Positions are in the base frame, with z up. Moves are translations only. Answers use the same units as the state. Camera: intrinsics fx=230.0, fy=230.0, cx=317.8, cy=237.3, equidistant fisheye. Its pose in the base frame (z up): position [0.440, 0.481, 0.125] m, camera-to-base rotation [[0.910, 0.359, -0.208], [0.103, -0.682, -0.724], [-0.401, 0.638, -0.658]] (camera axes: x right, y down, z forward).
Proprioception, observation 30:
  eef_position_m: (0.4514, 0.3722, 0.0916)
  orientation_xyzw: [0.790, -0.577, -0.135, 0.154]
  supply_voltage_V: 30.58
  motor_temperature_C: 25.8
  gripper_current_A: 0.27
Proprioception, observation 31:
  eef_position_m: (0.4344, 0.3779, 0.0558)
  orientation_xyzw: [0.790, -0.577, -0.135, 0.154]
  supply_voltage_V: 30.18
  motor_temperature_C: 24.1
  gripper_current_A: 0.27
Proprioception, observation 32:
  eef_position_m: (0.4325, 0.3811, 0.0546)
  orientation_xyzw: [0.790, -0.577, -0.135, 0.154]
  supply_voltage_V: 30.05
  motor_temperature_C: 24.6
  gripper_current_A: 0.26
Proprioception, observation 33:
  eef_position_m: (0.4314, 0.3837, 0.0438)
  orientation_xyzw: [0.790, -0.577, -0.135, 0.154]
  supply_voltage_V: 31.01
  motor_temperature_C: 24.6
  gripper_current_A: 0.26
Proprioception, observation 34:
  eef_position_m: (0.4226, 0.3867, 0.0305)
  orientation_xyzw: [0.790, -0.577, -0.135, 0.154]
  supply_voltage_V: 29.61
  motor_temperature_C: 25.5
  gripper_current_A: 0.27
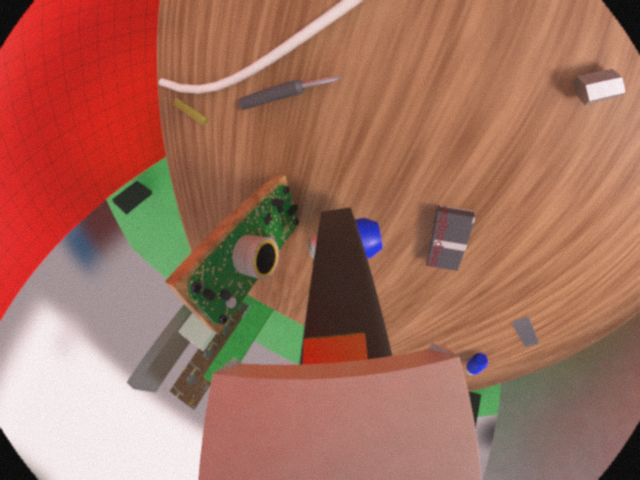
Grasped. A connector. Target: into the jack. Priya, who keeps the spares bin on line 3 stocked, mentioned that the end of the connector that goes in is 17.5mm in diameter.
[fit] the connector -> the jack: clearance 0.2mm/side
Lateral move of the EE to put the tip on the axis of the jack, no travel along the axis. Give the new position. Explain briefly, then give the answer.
Now at (0.4226, 0.3867, 0.0305)
Move by (-0.0016, 0.0047, 0.0188)
x: 0.4226 - 0.0016 = 0.4210
y: 0.3867 + 0.0047 = 0.3914
z: 0.0305 + 0.0188 = 0.0493
Answer: (0.4210, 0.3914, 0.0493)

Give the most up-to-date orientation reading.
[0.790, -0.577, -0.135, 0.154]

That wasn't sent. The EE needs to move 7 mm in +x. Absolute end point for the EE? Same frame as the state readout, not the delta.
(0.4296, 0.3867, 0.0305)
